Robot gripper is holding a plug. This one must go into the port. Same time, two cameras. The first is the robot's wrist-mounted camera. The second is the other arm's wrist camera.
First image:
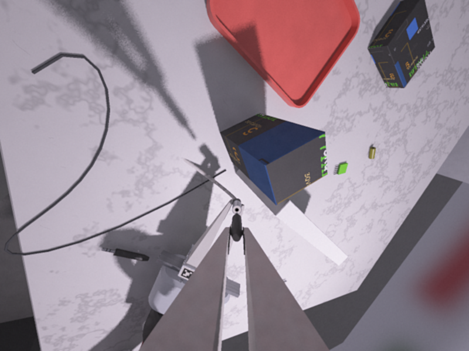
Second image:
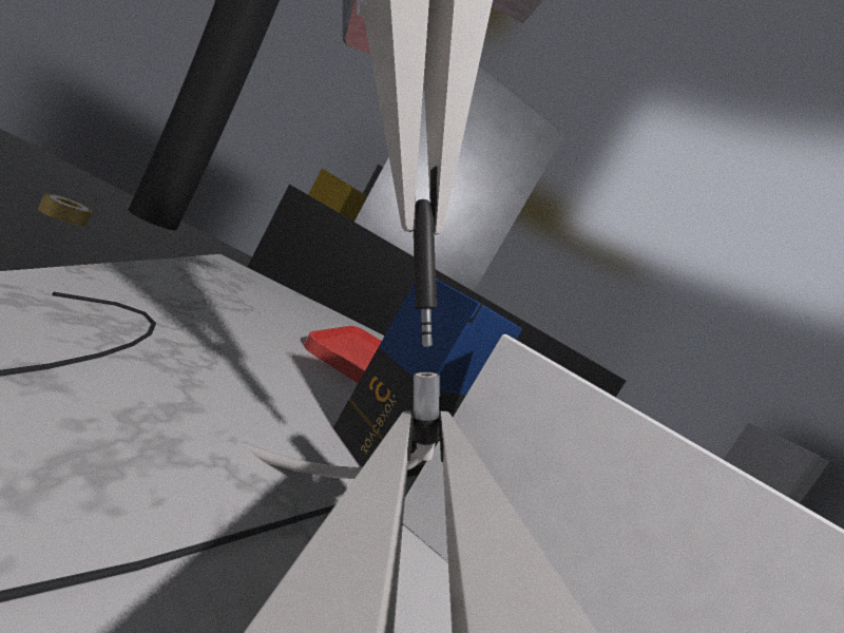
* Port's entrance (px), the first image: x=236, y=209
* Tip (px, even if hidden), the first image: x=236, y=214
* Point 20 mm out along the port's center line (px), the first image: x=236, y=218
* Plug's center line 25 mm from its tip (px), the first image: x=236, y=222
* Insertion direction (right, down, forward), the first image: [0.01, -0.15, 0.99]
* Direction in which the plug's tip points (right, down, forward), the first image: [0.01, -0.04, 1.00]
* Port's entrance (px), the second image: x=426, y=374
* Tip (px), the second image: x=427, y=346
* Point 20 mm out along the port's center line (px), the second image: x=427, y=319
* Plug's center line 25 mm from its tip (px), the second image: x=425, y=278
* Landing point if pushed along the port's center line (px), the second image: x=426, y=374
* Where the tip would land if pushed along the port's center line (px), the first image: x=236, y=210
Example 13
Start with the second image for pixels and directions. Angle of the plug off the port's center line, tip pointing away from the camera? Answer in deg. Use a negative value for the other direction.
-6
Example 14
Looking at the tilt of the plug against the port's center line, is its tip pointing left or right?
Right
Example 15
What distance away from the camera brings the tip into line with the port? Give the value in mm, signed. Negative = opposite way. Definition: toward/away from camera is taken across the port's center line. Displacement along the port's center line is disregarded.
+0.2
